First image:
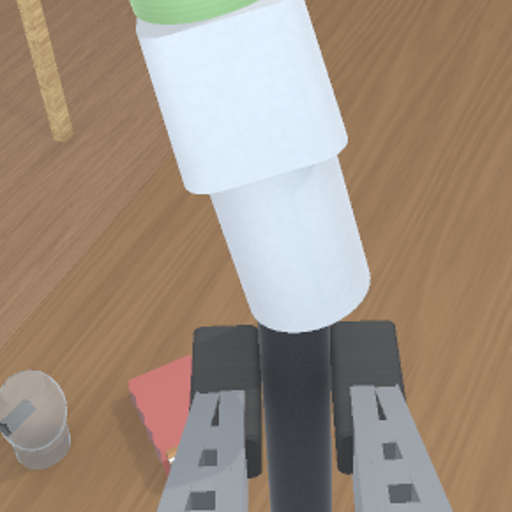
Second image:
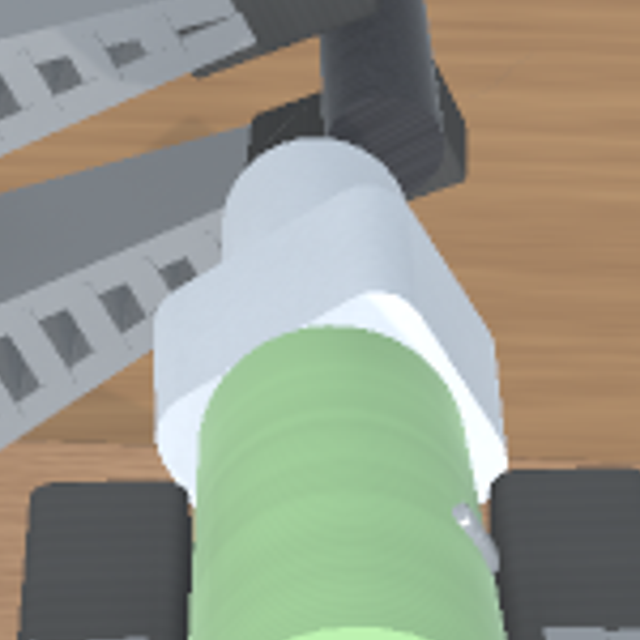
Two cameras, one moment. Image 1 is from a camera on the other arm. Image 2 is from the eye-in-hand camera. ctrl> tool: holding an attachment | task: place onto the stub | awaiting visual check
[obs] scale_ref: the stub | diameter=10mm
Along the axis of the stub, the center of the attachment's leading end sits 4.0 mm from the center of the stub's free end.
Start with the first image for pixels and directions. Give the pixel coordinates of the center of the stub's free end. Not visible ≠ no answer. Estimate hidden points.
[291, 271]
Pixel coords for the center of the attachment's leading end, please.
[309, 290]
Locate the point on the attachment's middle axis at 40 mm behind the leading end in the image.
[219, 2]
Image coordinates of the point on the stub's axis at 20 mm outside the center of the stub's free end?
[287, 151]
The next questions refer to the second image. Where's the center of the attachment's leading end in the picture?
[315, 225]
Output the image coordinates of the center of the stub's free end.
[384, 147]
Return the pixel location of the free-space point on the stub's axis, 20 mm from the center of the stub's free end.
[398, 289]
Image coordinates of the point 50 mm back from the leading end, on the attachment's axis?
[336, 507]
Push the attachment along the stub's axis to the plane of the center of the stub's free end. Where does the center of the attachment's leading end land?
[314, 198]
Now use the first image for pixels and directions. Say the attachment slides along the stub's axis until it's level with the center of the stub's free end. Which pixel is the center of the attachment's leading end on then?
[310, 312]
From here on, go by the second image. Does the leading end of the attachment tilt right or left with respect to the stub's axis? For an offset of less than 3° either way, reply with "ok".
ok
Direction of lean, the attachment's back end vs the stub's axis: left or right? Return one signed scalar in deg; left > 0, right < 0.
-1
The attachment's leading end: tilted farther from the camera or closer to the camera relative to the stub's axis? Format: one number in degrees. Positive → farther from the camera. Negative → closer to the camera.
14
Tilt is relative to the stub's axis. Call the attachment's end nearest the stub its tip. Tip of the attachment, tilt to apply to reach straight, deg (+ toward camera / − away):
14°
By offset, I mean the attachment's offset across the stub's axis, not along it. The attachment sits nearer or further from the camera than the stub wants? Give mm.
Further, 4.6 mm.
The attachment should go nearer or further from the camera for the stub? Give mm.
Nearer, 4.6 mm.
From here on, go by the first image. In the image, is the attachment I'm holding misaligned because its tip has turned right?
Yes
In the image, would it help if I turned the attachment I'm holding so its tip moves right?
No
